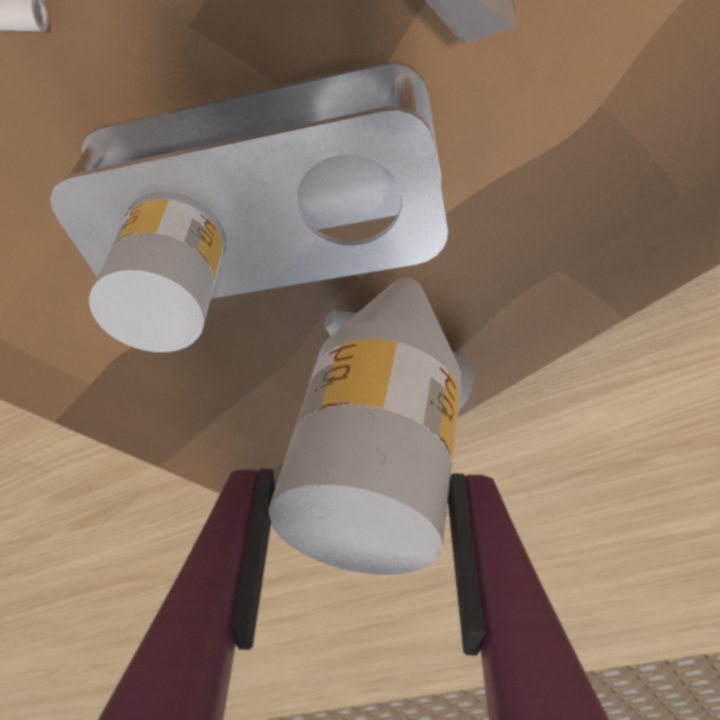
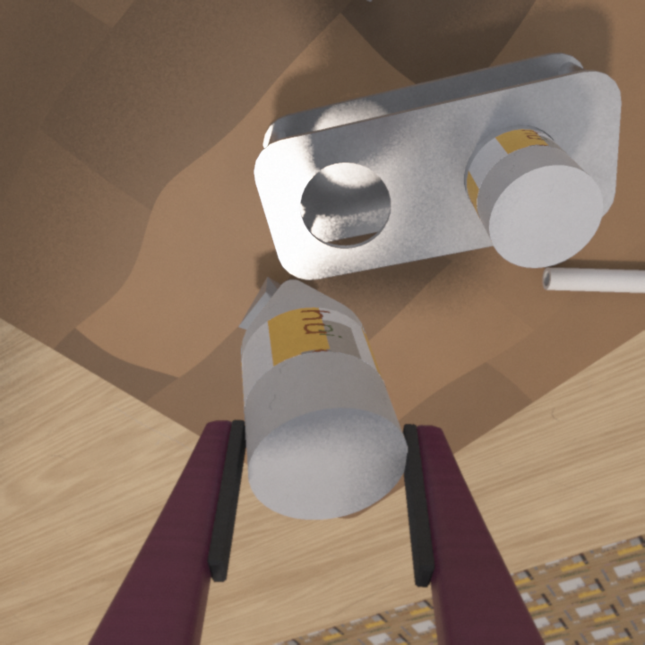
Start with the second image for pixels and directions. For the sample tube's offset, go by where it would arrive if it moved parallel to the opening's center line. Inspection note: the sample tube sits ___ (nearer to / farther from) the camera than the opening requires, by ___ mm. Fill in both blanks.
Farther from, 5.3 mm

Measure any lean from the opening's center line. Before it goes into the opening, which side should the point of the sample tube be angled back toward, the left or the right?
It should be angled back toward the right.

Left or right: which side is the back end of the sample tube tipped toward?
Right

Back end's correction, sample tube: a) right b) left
b

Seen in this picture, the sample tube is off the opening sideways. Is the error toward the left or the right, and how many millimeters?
Toward the left, 12.9 mm
